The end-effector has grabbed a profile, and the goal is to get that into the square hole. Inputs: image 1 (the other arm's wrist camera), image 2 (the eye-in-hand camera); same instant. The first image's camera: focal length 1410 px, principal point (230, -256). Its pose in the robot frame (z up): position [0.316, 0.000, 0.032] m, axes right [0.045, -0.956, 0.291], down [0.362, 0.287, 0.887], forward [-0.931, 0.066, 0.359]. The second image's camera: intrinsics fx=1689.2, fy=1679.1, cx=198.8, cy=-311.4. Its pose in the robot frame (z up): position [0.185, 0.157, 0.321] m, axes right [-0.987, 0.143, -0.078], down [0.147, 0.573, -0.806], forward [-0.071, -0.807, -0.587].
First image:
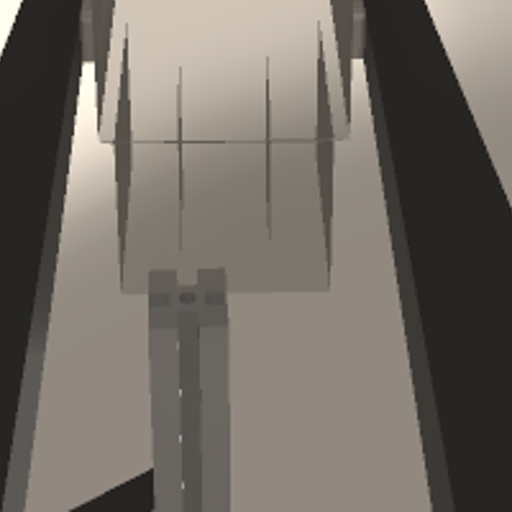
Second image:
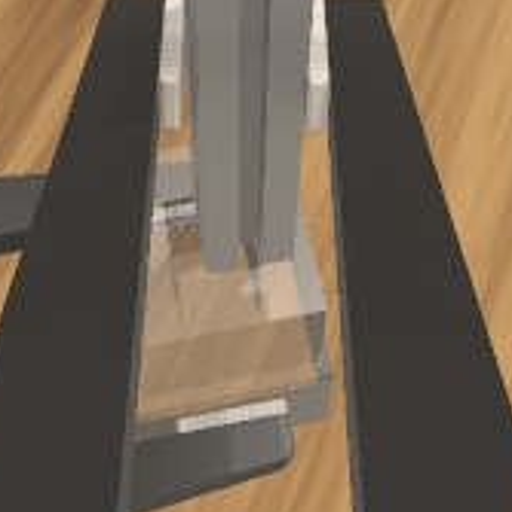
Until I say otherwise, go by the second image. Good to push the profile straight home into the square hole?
No. Turn the profile 2 degrees counterclockwise, as seen from its back end. Shift the profile 4 mm left and 4 mm away from the camera. Then guide it straight in.

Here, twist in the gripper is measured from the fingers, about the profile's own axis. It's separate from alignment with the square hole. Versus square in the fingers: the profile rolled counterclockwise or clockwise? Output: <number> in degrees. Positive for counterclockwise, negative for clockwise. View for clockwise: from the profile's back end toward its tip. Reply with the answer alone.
10
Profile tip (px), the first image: (187, 297)
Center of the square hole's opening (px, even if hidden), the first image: (224, 220)
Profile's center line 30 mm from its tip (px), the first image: (191, 470)
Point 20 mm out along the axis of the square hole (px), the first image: (226, 347)
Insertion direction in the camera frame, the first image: [-0.01, -0.93, -0.38]
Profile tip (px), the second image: (242, 224)
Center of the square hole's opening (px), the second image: (211, 233)
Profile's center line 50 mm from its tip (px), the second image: (244, 28)
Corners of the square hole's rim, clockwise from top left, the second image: (162, 202), (243, 186), (261, 266), (177, 283)
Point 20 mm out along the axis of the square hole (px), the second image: (209, 171)
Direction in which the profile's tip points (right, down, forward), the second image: [0.02, 0.61, 0.79]
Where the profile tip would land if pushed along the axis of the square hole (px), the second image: (241, 267)
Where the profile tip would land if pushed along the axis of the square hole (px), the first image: (185, 205)
